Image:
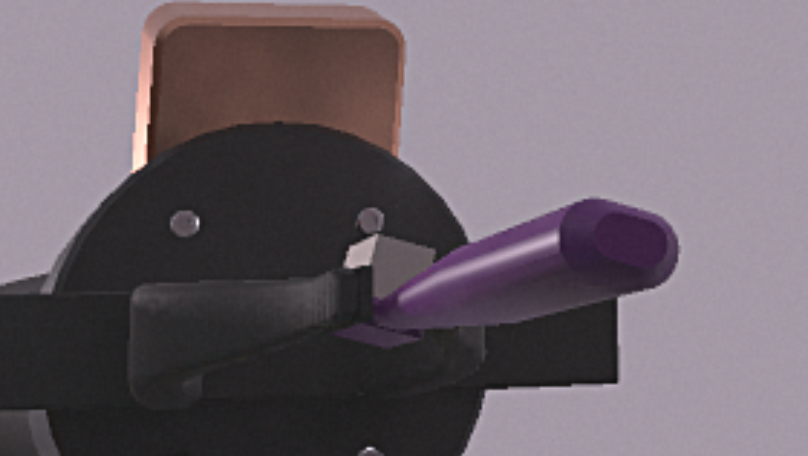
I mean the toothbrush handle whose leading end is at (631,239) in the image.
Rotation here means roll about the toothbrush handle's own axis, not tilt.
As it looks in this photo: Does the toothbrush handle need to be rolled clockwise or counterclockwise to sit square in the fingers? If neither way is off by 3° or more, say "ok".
Counterclockwise
